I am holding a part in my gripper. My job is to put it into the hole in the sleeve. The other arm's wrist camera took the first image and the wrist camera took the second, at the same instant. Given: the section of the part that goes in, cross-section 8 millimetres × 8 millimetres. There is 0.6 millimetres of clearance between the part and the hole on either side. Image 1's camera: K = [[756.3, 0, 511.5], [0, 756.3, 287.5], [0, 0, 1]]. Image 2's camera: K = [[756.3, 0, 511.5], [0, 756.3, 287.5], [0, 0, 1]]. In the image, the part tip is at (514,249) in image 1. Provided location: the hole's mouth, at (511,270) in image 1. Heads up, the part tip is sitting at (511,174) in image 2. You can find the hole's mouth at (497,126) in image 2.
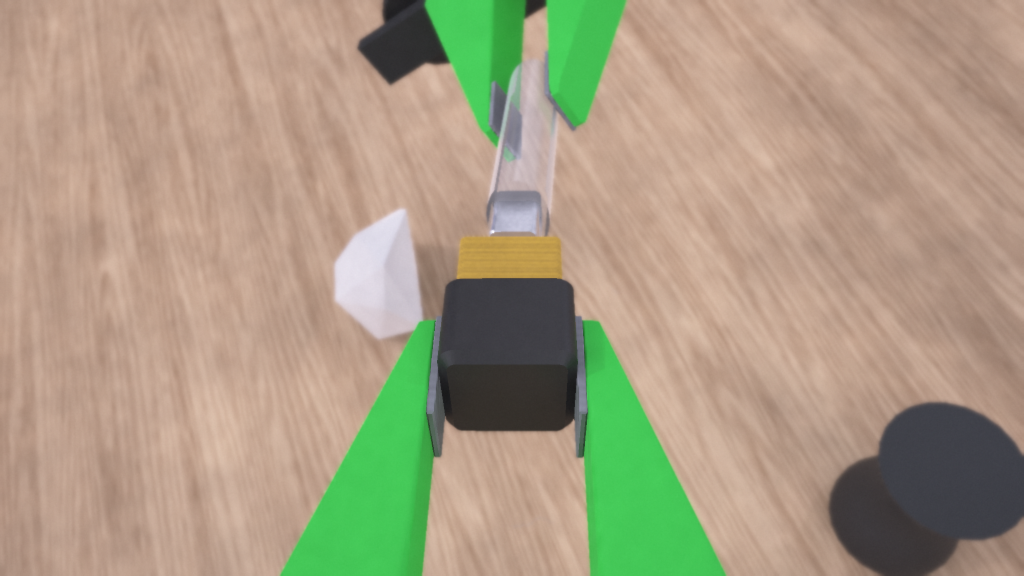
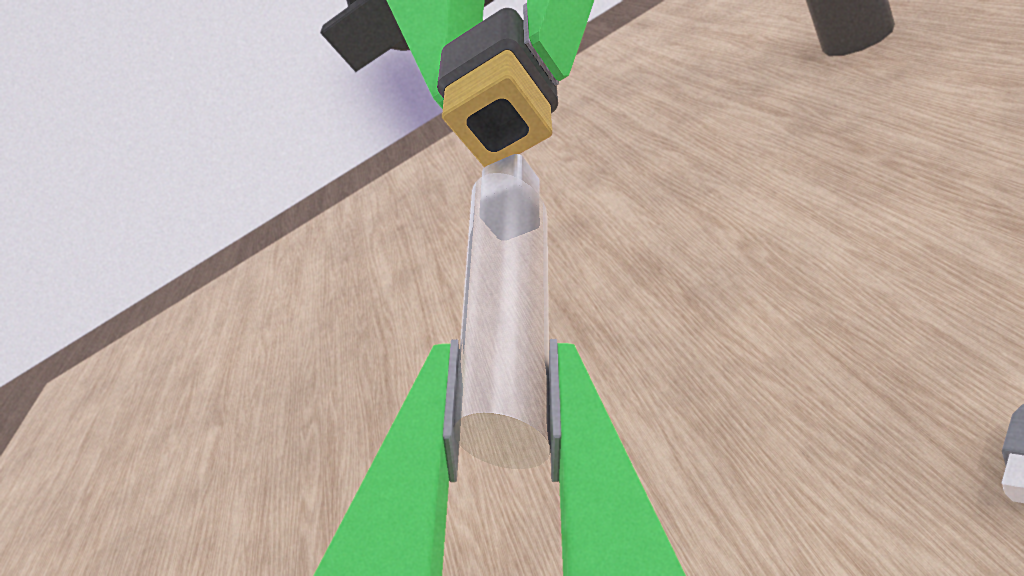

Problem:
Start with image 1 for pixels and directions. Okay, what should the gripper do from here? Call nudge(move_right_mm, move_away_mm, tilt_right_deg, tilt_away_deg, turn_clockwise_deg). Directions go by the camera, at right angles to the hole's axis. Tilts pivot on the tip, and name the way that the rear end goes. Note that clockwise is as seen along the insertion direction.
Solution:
nudge(-0.4, -4.5, -4, -3, -4)
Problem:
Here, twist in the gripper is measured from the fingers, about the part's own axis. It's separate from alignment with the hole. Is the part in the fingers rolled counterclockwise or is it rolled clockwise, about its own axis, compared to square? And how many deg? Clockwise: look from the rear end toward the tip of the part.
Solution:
29.0 degrees counterclockwise
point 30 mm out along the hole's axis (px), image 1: (514,151)
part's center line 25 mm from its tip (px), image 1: (525,164)
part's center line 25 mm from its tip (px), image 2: (507,285)
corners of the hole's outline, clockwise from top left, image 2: (462,120), (504,94), (532,131), (491,155)
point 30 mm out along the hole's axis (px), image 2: (496,237)
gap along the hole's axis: 9 mm
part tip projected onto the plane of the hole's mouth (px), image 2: (510,144)
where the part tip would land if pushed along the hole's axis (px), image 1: (513,290)
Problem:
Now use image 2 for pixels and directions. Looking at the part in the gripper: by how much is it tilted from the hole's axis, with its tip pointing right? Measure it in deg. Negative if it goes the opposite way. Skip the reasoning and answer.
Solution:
1.4
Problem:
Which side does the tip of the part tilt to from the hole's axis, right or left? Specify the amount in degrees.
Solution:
1.4 degrees right
